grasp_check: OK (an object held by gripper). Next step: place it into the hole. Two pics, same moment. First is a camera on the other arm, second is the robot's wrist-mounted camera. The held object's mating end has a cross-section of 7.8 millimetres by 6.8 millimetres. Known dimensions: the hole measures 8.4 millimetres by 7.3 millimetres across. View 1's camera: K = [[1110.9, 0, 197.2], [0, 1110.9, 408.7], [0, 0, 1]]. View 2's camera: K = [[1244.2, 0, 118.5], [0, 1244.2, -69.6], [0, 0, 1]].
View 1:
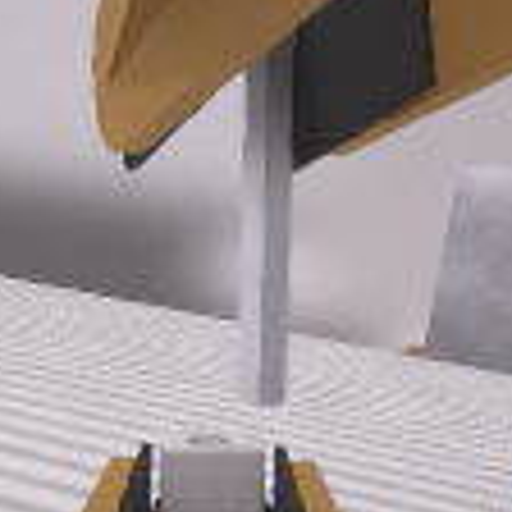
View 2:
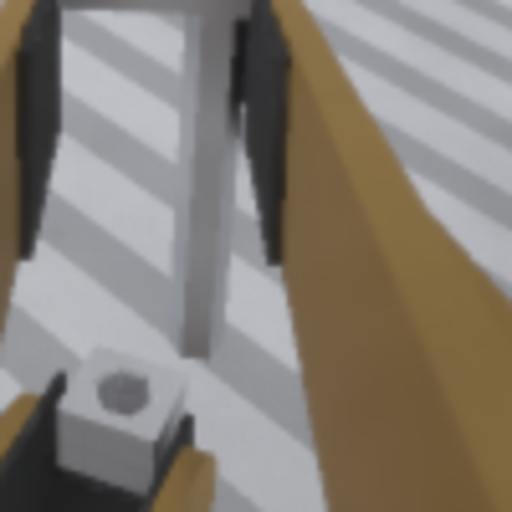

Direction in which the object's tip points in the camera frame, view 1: [-0.01, 0.98, 0.18]
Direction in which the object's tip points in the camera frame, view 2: [-0.03, 0.91, 0.41]
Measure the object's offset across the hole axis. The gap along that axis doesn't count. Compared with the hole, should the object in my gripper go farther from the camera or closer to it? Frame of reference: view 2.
It should go closer to the camera.
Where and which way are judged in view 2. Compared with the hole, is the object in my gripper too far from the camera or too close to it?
It's too far from the camera.
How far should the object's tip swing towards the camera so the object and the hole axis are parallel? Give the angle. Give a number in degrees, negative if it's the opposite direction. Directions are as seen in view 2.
0
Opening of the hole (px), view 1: (213, 440)
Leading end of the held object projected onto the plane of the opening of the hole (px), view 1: (262, 428)
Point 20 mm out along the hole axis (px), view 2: (128, 276)
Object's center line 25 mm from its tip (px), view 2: (204, 197)
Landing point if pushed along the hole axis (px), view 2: (193, 364)
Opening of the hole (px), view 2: (123, 390)
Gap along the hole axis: 4 mm
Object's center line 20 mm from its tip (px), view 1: (266, 268)
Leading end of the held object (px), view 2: (195, 344)
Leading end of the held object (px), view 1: (262, 403)
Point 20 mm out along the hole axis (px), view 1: (216, 299)
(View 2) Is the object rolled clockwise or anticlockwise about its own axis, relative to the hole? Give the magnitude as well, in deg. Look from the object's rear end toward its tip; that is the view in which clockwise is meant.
Unclear from this view: probably between 1 degree anticlockwise and 30 degrees anticlockwise. A closer look or another angle would help.
